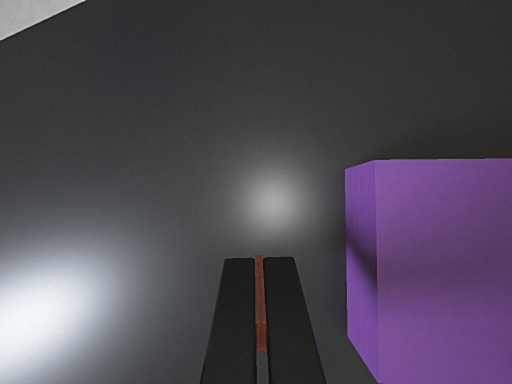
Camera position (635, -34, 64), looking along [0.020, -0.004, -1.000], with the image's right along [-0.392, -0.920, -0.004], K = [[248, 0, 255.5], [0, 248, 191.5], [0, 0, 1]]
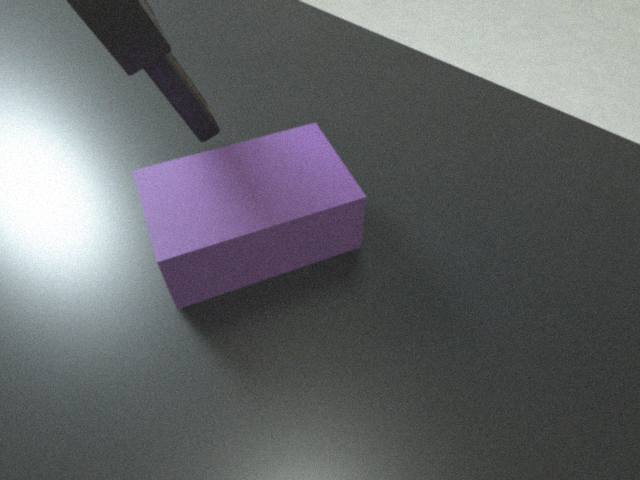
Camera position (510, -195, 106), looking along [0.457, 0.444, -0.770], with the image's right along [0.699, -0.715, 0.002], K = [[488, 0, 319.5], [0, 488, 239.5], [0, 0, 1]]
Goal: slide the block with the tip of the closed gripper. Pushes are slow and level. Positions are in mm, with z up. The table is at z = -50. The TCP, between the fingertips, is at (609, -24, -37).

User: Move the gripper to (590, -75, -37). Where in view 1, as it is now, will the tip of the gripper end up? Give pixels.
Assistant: (394, 257)

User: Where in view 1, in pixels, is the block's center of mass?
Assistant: (419, 259)

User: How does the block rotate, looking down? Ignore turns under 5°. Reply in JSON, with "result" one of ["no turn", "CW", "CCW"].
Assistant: {"result": "no turn"}

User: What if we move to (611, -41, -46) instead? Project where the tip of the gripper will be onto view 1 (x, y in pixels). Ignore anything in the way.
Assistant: (293, 239)

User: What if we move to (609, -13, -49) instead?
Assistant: (238, 267)

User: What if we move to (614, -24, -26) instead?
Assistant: (253, 261)

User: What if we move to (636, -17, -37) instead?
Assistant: (219, 210)

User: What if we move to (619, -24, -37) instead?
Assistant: (249, 242)
